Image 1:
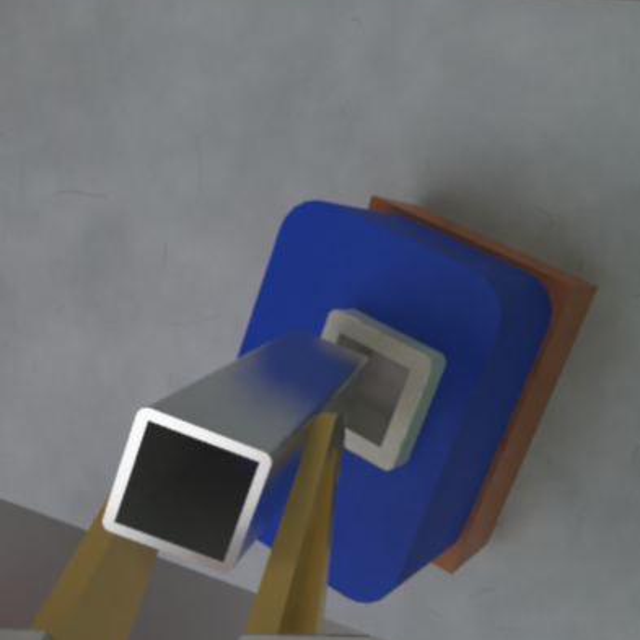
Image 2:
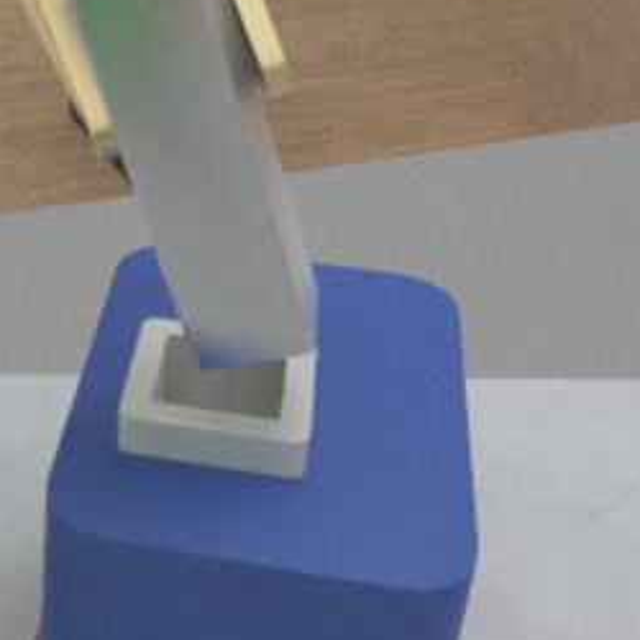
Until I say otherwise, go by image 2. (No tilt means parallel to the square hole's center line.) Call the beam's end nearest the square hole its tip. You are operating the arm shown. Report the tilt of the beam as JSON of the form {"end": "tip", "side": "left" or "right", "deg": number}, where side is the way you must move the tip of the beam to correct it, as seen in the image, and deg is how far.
{"end": "tip", "side": "left", "deg": 21}

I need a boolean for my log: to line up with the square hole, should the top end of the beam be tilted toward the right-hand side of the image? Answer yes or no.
yes

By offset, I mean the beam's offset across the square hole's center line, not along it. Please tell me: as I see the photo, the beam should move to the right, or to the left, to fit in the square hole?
To the left

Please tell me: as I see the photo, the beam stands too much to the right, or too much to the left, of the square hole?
Too much to the right

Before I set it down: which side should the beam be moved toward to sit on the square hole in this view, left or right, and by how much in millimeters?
Left, 5.3 millimeters

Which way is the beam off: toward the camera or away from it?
Toward the camera, 1.7 mm.

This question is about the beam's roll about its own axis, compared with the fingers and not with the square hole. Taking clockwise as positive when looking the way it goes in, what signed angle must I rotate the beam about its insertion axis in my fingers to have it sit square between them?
-21°

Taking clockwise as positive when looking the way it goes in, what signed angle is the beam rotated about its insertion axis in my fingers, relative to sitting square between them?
21°

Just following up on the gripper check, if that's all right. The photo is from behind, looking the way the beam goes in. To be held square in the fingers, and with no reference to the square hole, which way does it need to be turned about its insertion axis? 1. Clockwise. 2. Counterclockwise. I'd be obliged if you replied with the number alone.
2
